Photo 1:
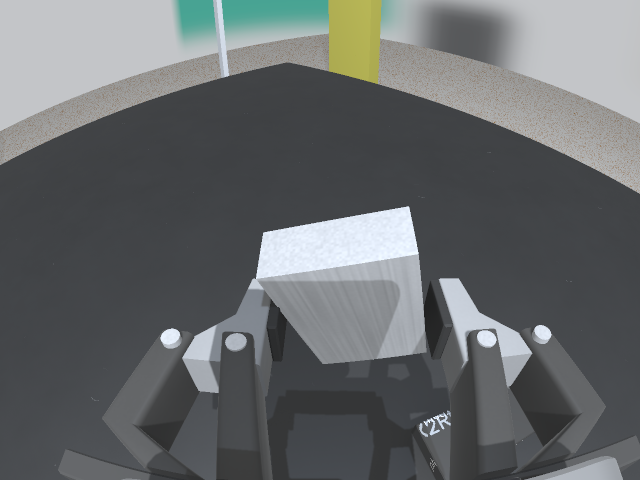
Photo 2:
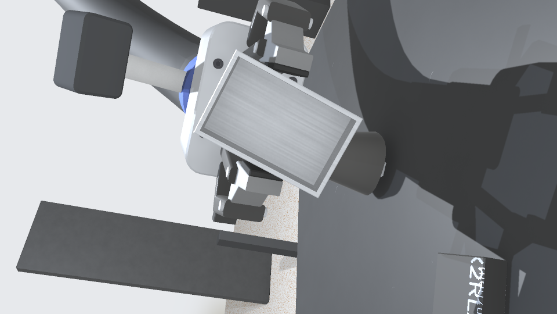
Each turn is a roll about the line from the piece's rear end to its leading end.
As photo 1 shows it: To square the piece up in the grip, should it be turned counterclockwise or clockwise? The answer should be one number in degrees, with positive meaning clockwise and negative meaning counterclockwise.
15
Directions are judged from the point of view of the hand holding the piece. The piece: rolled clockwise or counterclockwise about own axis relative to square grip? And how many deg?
counterclockwise, 15°
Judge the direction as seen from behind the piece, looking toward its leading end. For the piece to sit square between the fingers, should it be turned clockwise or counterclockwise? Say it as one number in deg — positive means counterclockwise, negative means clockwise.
-15
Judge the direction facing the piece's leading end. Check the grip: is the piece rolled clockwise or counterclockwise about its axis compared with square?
clockwise
